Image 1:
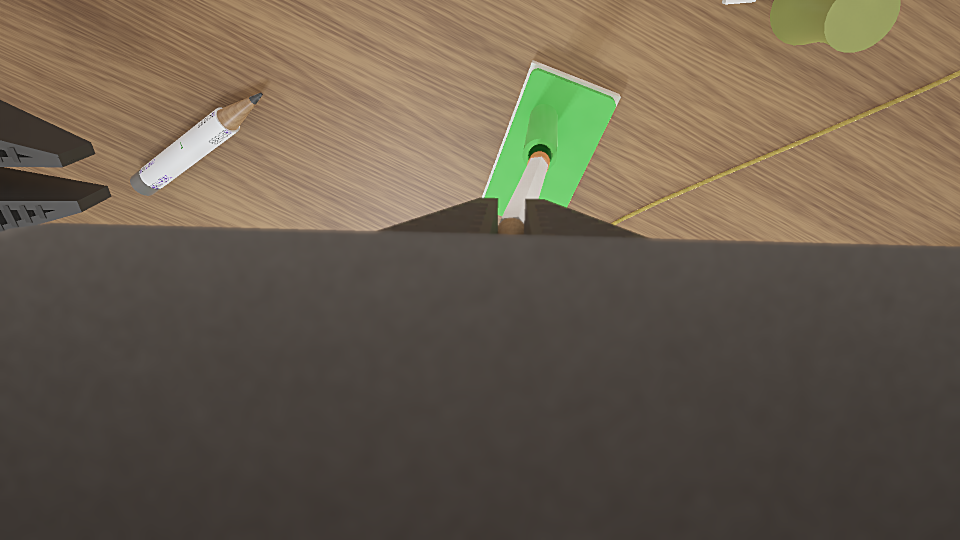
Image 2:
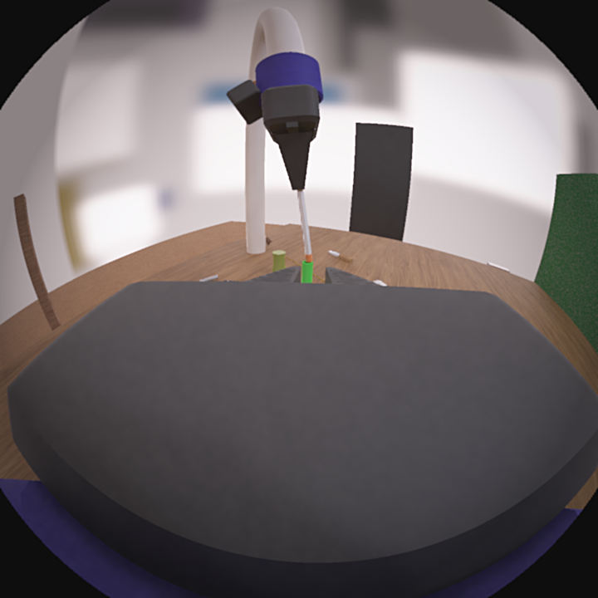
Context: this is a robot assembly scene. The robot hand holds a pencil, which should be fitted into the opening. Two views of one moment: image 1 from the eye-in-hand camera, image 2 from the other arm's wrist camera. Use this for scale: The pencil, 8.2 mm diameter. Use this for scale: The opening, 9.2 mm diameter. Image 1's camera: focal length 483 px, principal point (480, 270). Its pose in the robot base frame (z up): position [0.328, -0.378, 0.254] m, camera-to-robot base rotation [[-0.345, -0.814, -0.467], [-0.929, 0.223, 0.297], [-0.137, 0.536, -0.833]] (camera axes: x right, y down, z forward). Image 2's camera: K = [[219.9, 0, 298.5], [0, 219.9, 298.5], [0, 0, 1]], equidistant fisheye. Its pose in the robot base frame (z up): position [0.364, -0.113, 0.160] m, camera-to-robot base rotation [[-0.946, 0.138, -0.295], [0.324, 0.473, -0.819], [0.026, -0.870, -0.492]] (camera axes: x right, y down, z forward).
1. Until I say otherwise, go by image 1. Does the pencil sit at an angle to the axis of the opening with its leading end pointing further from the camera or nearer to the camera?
Further
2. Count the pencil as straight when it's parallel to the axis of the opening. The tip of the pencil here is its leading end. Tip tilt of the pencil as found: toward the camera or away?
As found, the tip is tilted 9° away from the camera.
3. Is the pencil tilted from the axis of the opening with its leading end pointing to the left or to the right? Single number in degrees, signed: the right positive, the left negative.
3
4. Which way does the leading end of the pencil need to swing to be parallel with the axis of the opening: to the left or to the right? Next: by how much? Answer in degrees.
3 degrees left
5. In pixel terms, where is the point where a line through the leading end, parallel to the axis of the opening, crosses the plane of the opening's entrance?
(539, 160)
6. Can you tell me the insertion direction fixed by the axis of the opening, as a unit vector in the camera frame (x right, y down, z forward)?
[0.14, -0.54, 0.83]
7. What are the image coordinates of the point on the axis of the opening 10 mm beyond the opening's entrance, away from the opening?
(538, 164)
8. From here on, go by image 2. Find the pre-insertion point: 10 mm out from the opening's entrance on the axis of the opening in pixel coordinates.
(308, 254)
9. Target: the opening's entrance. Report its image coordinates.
(307, 261)
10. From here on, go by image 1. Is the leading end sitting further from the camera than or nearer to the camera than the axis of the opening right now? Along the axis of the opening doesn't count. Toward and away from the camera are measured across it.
Further
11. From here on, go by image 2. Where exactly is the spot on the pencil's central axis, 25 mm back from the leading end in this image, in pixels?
(307, 242)
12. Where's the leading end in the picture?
(309, 261)
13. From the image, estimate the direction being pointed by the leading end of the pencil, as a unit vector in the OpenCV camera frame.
[0.13, 0.84, 0.53]
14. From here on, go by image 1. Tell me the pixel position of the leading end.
(539, 161)
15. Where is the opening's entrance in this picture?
(539, 155)
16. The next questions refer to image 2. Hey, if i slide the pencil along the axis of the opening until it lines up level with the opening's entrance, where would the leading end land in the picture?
(309, 262)
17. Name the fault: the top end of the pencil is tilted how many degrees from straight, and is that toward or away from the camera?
3 degrees toward the camera
